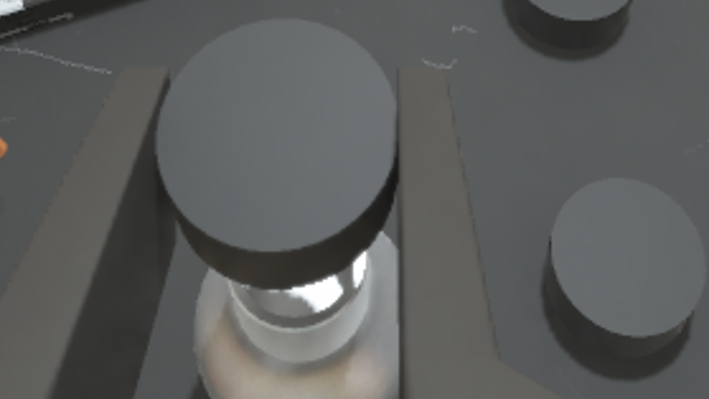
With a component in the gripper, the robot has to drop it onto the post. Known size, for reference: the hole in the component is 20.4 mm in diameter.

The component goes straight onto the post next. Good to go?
Yes. It's lined up and straight, so guide it straight on.

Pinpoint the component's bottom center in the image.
(285, 172)

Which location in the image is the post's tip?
(296, 253)

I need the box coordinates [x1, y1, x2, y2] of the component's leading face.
[172, 67, 397, 291]

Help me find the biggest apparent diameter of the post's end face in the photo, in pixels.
151 px

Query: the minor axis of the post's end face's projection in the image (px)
141 px

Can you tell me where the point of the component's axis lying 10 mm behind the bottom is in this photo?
(278, 133)

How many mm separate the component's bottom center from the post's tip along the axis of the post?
26 mm

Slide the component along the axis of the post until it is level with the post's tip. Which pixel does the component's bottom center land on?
(298, 255)

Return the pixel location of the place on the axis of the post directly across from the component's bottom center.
(283, 170)
